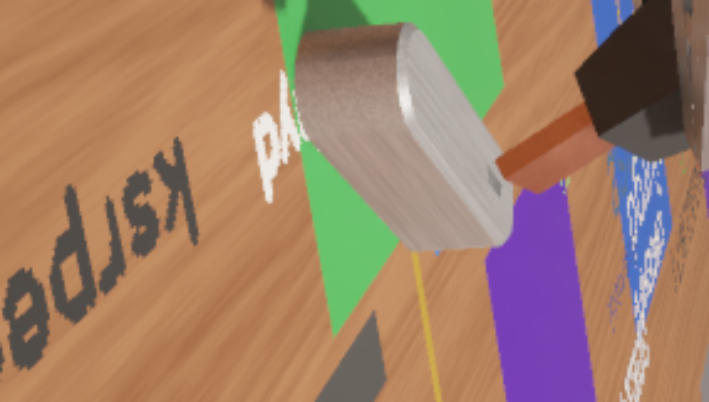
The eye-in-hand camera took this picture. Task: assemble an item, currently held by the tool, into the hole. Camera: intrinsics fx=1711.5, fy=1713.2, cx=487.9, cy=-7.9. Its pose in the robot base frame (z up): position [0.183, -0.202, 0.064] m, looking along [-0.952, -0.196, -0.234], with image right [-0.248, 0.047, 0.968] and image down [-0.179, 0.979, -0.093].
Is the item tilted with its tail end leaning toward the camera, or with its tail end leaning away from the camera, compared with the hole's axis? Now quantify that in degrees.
14 degrees toward

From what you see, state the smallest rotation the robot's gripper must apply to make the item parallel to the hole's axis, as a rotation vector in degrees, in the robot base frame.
[-25, -15, 0]

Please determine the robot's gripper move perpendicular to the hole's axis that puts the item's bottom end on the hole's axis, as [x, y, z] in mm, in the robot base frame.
[-55.1, -4.9, 0.0]

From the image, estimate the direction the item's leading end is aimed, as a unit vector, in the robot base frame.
[-0.25, 0.42, -0.87]

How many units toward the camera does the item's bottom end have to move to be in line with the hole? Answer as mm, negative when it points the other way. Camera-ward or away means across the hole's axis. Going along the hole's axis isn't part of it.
-55.3

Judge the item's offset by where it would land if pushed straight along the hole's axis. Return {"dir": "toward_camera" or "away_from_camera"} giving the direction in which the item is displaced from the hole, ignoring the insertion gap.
{"dir": "toward_camera"}

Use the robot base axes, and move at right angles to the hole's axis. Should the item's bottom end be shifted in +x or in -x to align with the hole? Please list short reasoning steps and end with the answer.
Move down in the image ≈ 0.1 mm, along [-0.09, 1.00, 0.00]
Move away from the camera ≈ 55.3 mm, along [-1.00, -0.09, 0.00]
x: 0.1 × -0.09 + 55.3 × -1.0 = -55.3 mm
So: -x

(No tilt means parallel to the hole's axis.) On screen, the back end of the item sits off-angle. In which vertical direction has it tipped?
Up

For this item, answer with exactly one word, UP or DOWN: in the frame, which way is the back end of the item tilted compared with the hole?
UP
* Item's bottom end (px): (518, 179)
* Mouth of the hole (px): (494, 181)
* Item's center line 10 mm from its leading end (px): (604, 123)
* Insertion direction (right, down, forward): [-0.97, 0.09, 0.23]
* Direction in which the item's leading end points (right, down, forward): [-0.76, 0.53, 0.37]
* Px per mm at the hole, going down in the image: 8.1
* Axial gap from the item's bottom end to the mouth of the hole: 15.9 mm
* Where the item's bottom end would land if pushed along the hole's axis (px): (352, 190)
